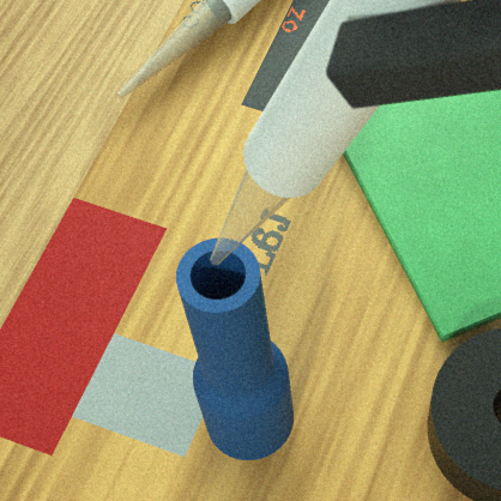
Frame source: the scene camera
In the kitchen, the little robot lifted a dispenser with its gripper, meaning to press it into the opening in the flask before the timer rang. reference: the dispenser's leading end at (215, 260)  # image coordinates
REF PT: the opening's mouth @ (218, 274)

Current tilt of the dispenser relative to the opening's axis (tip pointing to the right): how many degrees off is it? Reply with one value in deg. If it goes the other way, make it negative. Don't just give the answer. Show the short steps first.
Tip at (215, 260)
50 mm back along its center line: (290, 150)
If it were straight, that would be at (184, 119)
The difference has a component of 97.1 px to the right
At about 6.03 px/mm, that's 97.1 / 6.03 = 16.1 mm
Its rear end leans asin(16.1 / 50) = 19° that way, so its tip points to the left
Answer: -19
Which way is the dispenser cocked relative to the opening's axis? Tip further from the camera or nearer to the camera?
further
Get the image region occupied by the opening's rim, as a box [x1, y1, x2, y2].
[190, 250, 245, 299]
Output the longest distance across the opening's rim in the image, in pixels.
56 px
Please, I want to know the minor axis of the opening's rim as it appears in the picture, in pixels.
49 px
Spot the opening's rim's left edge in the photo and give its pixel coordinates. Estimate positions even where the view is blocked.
(190, 280)
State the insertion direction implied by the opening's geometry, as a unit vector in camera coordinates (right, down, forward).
[-0.02, 0.46, 0.89]
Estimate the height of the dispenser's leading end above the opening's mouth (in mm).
6.5 mm
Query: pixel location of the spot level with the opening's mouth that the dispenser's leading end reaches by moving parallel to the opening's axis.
(218, 274)
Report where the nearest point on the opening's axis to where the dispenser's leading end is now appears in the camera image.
(214, 260)
